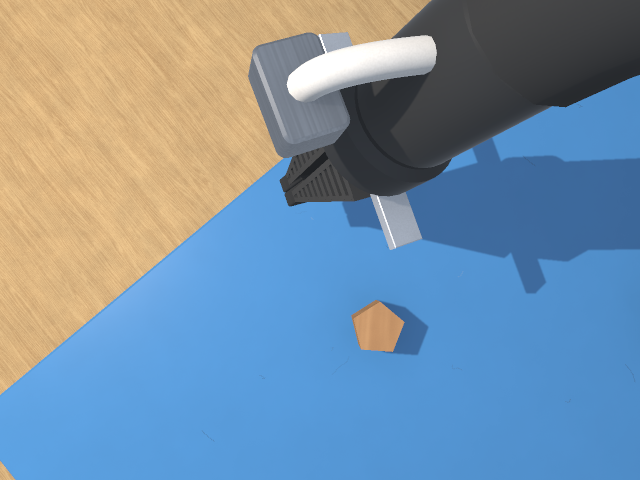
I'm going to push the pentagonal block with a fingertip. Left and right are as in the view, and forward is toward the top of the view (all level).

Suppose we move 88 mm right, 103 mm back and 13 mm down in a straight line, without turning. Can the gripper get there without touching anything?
Yes.
